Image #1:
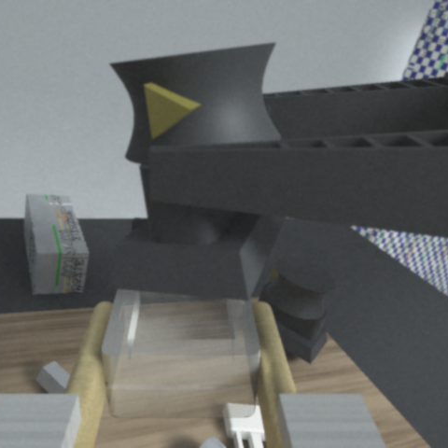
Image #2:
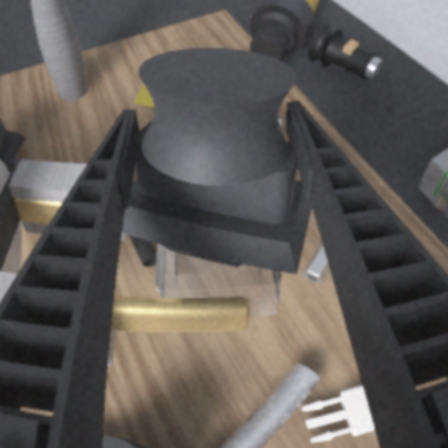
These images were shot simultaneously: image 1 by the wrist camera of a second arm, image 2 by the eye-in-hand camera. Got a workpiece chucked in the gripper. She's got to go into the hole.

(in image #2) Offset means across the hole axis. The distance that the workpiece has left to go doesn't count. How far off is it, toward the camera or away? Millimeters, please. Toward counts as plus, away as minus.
+10 mm
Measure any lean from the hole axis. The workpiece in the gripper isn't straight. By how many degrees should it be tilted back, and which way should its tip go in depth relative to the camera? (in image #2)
7°, tip away from the camera
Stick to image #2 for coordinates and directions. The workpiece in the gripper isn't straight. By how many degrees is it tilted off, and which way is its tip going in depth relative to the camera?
7°, tip toward the camera
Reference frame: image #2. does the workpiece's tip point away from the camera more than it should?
no
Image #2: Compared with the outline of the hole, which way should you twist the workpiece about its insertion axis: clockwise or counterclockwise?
Twist it counterclockwise.
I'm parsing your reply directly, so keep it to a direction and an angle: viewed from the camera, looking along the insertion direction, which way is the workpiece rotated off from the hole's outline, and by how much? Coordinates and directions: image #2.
clockwise 20°
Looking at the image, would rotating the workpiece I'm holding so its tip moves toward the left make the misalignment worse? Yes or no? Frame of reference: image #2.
Yes
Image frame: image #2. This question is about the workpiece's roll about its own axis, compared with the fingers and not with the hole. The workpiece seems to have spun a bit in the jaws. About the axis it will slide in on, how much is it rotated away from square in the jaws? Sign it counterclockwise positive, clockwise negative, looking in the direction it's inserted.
-20°
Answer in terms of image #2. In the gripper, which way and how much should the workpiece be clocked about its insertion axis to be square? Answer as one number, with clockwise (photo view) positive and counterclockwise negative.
-20°
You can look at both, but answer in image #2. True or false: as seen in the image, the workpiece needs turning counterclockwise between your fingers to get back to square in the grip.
True
